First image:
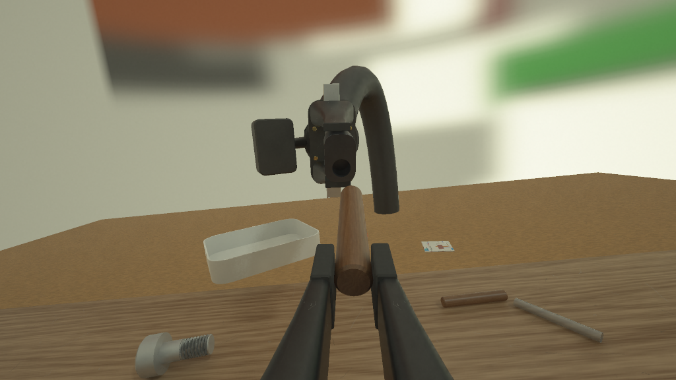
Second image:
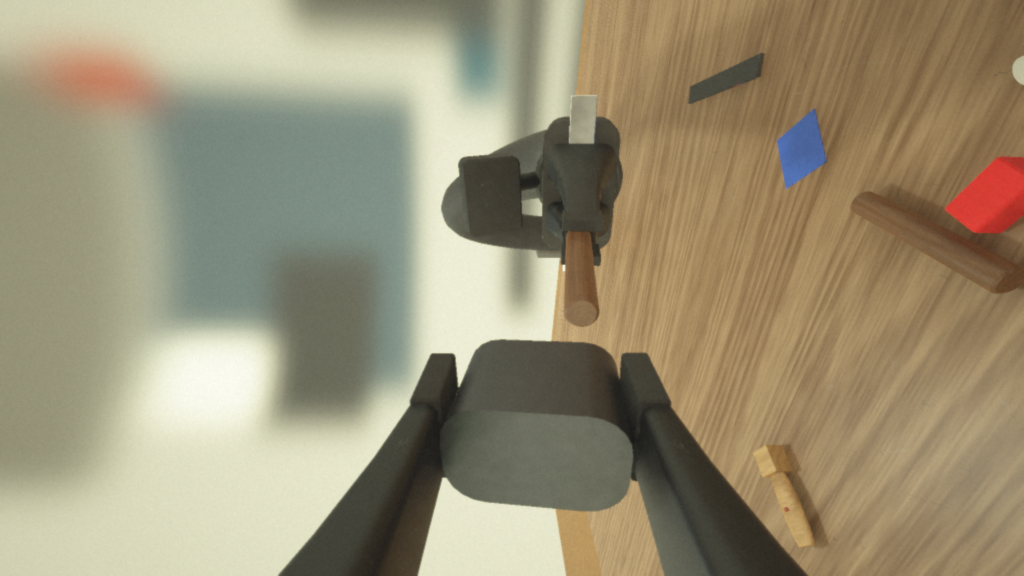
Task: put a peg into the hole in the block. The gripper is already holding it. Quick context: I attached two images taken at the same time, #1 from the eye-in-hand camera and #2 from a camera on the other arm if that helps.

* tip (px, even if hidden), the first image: (351, 195)
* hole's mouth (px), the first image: (341, 168)
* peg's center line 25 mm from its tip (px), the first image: (351, 212)
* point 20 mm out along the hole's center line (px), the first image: (343, 175)
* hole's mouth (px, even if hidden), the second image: (570, 385)
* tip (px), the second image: (581, 313)
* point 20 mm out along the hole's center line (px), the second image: (570, 345)
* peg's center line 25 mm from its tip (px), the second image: (580, 282)
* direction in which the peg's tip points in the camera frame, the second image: [-0.13, 0.46, -0.88]
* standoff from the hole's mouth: 47.5 mm
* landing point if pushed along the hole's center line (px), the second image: (586, 395)
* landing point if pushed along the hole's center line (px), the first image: (344, 172)
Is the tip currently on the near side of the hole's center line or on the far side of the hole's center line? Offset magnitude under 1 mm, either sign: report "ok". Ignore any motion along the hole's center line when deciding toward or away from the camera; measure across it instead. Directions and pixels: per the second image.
far side
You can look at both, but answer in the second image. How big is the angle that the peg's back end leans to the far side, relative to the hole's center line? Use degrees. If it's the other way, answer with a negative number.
-5
